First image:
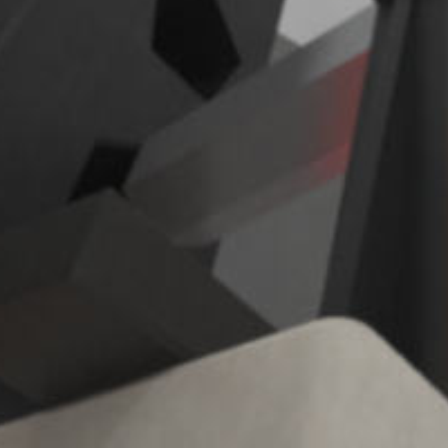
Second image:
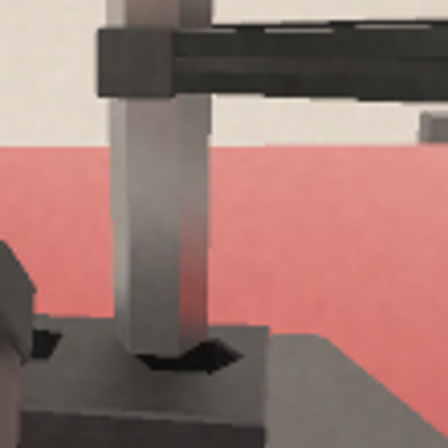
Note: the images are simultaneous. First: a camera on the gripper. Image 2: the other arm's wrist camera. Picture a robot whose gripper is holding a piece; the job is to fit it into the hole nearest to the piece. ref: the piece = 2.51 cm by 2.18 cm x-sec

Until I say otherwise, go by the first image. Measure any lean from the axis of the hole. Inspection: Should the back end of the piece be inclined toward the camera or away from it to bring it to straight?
The back end should be inclined 5° away from the camera.

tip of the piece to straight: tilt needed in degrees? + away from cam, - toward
-5°

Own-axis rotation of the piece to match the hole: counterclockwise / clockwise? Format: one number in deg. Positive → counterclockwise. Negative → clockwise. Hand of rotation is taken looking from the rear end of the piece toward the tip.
+2

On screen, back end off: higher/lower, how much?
Higher, 6°

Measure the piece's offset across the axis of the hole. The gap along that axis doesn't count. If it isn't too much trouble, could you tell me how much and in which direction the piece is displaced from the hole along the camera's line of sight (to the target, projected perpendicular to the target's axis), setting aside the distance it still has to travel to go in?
11.2 mm away from the camera

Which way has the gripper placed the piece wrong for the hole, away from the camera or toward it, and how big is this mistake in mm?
Away from the camera, 11.2 mm.
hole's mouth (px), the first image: [129, 206]
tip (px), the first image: [174, 192]
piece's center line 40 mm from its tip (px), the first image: [319, 111]
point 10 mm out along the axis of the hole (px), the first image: [169, 190]
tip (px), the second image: [160, 336]
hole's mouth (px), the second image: [186, 353]
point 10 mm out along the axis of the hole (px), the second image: [187, 317]
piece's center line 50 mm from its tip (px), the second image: [159, 155]
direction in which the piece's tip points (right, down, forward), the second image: [0.04, 0.89, 0.45]
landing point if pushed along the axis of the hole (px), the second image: [160, 341]
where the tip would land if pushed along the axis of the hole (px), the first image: [168, 195]
